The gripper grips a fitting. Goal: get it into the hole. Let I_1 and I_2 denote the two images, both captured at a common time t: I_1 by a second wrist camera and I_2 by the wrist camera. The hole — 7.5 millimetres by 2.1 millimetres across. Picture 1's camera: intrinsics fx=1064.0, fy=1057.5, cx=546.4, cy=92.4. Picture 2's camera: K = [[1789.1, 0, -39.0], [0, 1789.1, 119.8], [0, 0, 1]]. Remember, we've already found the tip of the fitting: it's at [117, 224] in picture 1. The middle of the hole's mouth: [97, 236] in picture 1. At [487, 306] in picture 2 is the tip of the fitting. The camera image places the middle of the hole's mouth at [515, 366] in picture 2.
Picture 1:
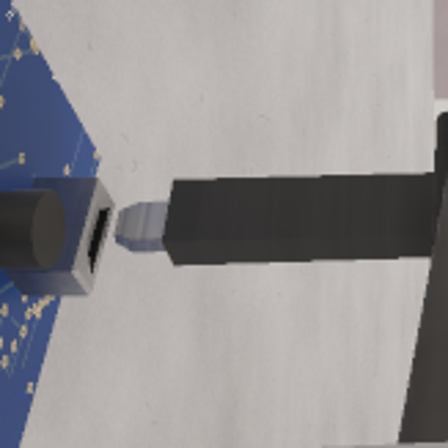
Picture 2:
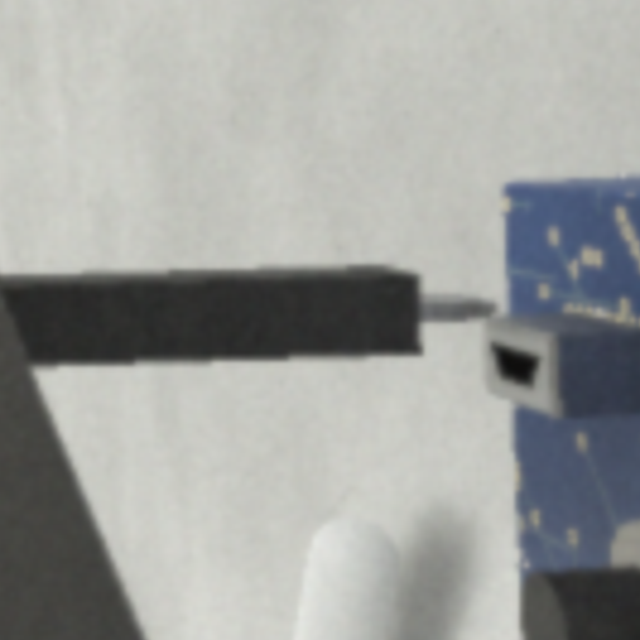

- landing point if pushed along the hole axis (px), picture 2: [491, 306]
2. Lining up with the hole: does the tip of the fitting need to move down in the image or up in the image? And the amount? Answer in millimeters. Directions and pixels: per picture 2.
down, 4 mm
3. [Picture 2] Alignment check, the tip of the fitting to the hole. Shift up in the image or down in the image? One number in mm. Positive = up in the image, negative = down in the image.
-4
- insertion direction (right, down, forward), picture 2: [0.99, -0.04, 0.11]
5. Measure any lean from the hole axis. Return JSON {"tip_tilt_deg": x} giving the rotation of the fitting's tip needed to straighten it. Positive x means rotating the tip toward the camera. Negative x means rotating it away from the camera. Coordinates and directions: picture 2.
{"tip_tilt_deg": -2.1}
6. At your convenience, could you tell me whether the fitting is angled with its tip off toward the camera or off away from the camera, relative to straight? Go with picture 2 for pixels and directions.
Toward
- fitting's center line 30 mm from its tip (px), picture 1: [409, 215]
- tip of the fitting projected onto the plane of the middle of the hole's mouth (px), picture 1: [115, 224]
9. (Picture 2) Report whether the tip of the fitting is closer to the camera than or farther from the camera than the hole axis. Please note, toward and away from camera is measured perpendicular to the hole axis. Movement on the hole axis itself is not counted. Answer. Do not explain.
farther
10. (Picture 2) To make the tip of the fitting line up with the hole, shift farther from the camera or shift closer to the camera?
closer
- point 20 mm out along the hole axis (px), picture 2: [204, 384]
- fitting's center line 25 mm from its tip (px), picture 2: [104, 317]
